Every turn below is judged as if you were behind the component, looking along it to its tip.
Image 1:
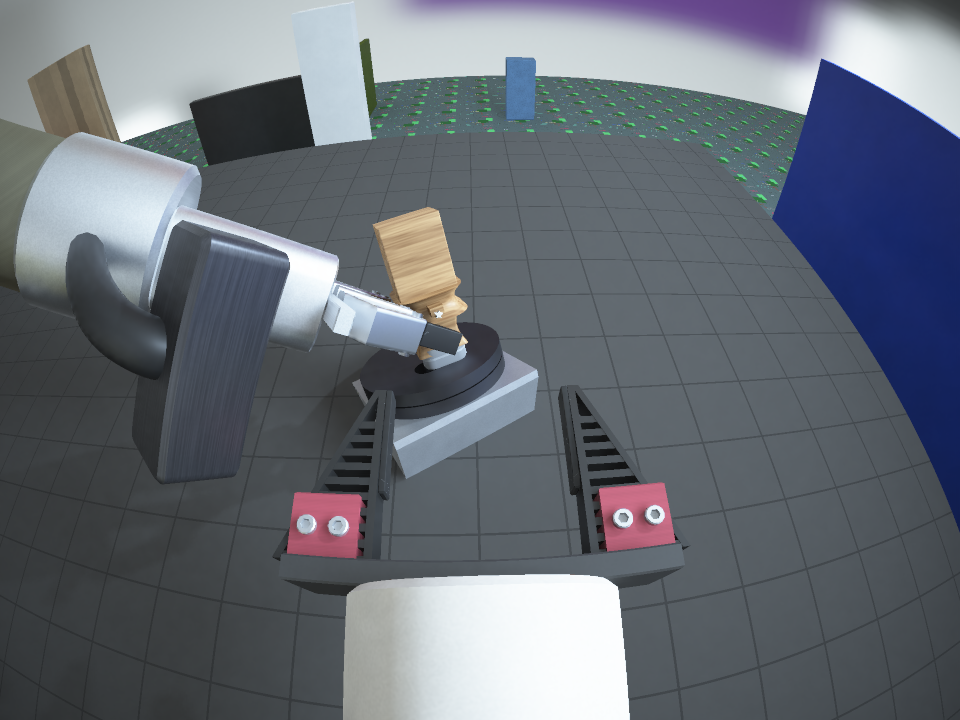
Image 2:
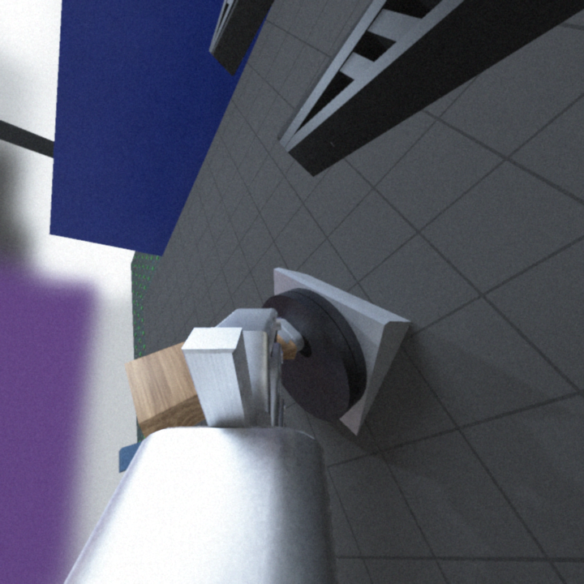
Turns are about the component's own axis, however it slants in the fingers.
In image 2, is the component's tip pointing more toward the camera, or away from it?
away
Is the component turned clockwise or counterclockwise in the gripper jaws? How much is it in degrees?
clockwise, 10 degrees
